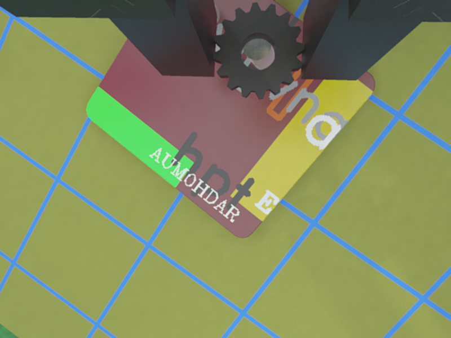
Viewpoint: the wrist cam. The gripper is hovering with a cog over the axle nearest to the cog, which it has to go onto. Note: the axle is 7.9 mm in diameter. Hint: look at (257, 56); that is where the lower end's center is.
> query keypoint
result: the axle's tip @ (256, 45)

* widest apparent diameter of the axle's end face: 30 px
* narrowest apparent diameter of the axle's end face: 28 px
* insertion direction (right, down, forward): [0.19, -0.17, 0.97]
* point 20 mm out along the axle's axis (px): (247, 28)
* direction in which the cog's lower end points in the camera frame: [0.09, -0.17, 0.98]
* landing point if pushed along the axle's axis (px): (259, 58)

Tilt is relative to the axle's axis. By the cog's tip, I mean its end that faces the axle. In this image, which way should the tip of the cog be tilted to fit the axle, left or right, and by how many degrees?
Right, 6 degrees

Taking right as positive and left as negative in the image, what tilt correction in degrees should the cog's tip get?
6°

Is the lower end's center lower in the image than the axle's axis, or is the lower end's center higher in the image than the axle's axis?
lower
